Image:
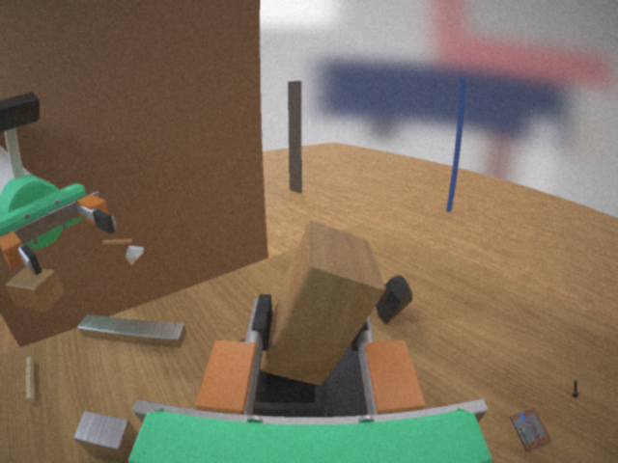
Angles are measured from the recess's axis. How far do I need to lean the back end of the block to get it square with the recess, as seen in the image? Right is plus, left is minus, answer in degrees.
-21°
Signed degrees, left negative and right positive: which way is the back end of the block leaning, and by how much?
+21°
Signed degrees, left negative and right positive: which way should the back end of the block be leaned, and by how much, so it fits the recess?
-21°
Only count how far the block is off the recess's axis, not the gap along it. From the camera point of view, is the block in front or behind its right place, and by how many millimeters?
In front, 3 mm
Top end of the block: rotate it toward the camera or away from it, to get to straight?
Away
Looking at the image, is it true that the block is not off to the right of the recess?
No
